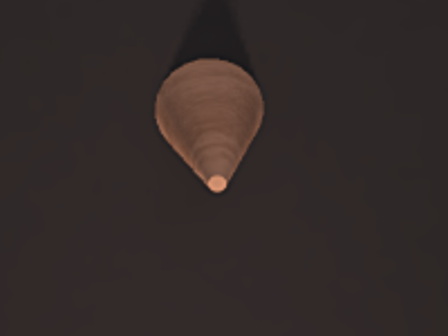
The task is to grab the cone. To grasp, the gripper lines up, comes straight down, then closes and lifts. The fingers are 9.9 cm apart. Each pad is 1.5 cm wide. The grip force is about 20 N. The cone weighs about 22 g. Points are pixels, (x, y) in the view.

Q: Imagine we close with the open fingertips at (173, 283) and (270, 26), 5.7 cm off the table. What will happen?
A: It's held firmly, and lifts cleanly.
